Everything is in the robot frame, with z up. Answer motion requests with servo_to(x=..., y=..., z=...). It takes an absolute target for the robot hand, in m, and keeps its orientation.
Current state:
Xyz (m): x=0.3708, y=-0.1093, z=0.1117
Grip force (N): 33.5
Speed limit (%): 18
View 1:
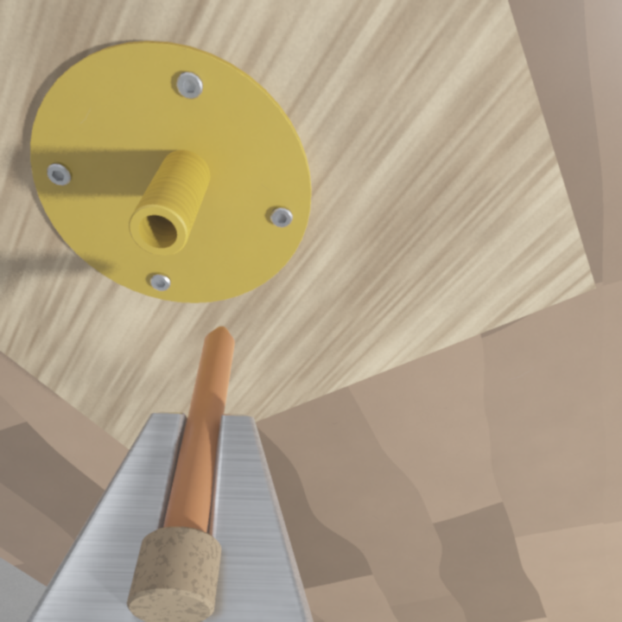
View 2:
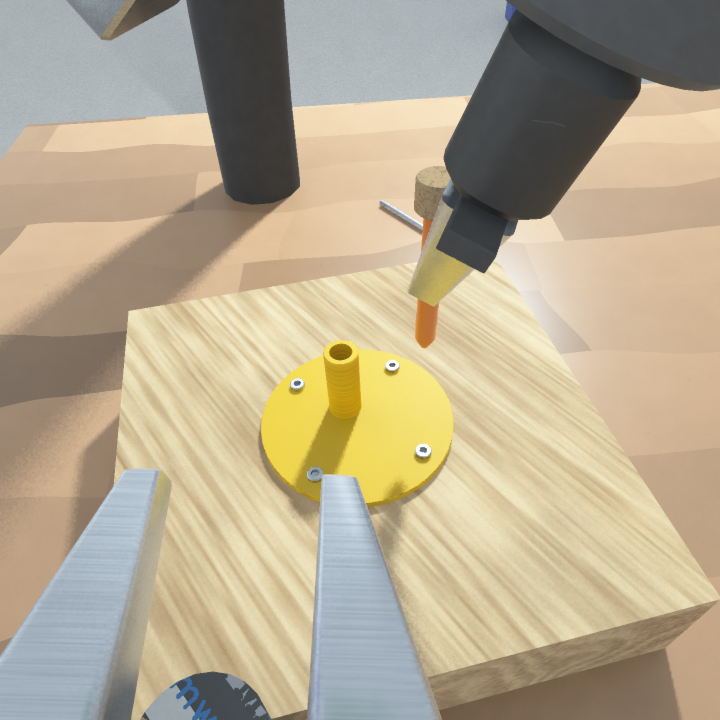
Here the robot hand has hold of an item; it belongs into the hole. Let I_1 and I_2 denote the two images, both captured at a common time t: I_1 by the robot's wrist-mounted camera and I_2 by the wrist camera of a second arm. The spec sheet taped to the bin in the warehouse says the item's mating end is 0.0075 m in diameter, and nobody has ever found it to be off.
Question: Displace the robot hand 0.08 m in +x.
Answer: servo_to(x=0.4508, y=-0.1093, z=0.1117)

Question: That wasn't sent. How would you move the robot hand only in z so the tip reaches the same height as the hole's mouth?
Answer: servo_to(x=0.3708, y=-0.1093, z=0.1115)
